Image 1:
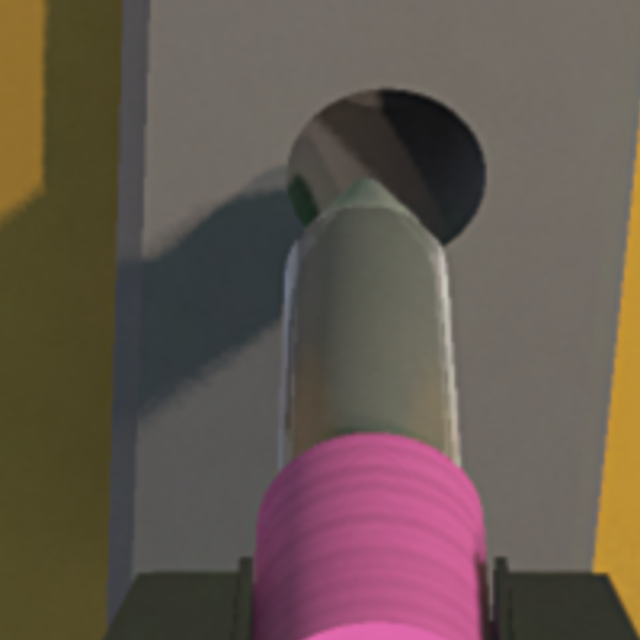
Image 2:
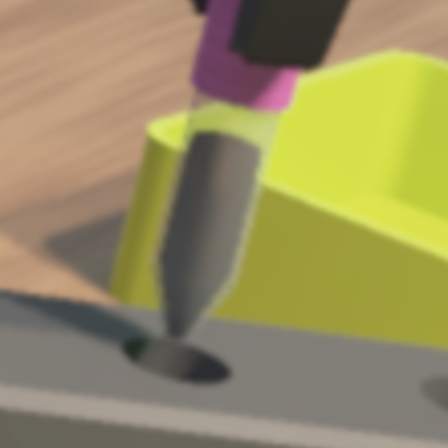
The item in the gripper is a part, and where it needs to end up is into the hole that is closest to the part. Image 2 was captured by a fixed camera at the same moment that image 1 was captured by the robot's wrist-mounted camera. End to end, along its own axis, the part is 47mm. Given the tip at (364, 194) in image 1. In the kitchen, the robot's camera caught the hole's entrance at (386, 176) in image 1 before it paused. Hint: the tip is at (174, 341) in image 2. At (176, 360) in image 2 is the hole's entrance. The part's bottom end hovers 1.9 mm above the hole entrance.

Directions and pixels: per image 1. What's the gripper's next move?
Move the part 1.5 mm right. Then guide it straight in.
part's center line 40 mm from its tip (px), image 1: (371, 625)
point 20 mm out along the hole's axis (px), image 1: (385, 359)
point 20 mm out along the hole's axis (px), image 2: (214, 208)
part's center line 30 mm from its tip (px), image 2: (234, 112)
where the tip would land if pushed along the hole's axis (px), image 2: (171, 355)
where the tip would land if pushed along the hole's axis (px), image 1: (365, 179)
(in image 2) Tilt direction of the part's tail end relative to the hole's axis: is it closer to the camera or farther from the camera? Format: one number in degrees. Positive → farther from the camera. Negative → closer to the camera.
-1
